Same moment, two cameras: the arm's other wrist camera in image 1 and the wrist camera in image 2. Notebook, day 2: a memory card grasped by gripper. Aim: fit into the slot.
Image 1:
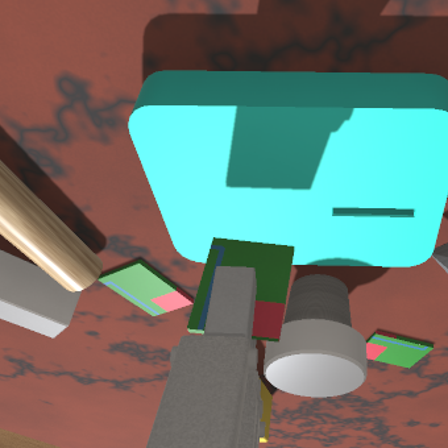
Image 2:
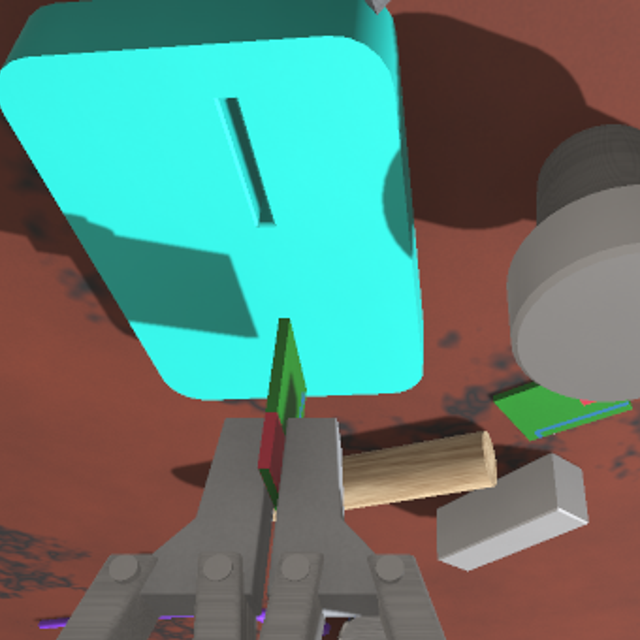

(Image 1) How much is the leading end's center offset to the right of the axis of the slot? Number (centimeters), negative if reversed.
-3.53

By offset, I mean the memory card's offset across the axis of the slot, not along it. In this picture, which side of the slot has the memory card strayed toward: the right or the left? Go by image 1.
It has strayed toward the left.

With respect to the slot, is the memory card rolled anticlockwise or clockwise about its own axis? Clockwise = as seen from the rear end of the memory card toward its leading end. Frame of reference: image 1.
Clockwise

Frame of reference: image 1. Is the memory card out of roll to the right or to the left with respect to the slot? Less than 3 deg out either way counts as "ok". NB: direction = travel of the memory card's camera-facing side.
Right

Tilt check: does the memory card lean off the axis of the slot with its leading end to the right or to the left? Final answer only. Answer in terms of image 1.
Right

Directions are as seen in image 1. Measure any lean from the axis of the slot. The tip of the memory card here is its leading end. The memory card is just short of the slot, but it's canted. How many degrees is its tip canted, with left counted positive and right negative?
-3°

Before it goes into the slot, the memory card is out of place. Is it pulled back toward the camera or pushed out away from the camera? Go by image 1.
Pushed out

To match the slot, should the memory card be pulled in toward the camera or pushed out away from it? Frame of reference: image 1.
Pulled in
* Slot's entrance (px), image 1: x=373, y=212
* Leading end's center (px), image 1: x=254, y=243
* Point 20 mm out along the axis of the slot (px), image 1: x=374, y=263
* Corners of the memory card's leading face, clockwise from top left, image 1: x=213, y=236, x=294, y=245, x=294, y=250, x=214, y=241
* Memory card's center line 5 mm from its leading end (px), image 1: x=251, y=256
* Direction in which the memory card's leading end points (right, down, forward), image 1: [0.08, -0.81, 0.58]
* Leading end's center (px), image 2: x=293, y=355
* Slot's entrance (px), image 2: x=247, y=167
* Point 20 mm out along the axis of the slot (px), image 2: x=230, y=250
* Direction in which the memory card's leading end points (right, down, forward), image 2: [0.03, -0.88, 0.48]
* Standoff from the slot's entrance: 1.21 cm
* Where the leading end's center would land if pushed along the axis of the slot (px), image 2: x=299, y=310
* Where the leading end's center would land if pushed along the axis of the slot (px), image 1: x=258, y=213

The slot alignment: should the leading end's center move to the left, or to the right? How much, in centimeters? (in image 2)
Left, 1.35 cm

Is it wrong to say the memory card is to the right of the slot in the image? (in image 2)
No
